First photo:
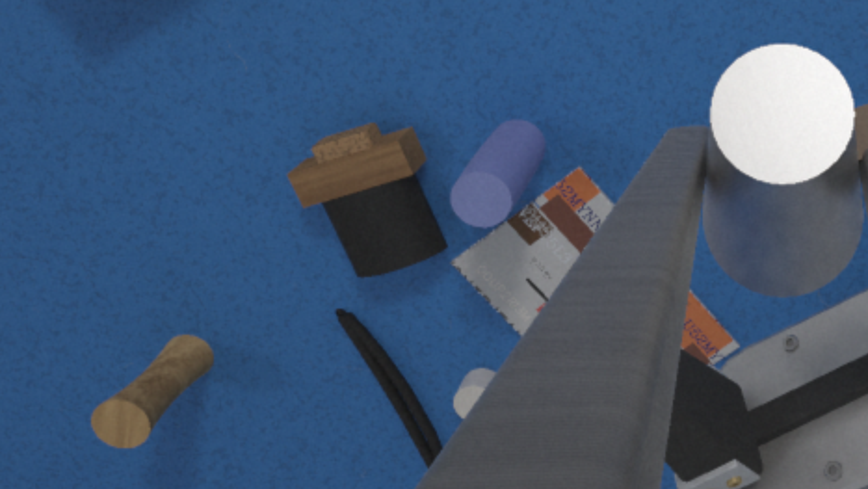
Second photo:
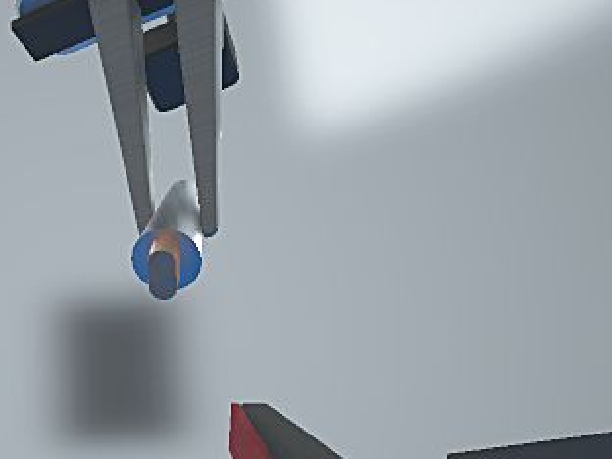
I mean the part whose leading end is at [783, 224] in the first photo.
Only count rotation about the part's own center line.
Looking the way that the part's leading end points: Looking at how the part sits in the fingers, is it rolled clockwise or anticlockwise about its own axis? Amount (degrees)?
17° anticlockwise
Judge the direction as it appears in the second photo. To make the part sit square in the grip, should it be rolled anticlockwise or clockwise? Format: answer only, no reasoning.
anticlockwise
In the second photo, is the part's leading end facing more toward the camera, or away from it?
toward
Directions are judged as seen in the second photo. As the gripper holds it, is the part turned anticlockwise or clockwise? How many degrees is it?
17° clockwise
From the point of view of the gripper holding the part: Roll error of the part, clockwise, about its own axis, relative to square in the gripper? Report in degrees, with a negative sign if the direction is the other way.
-17
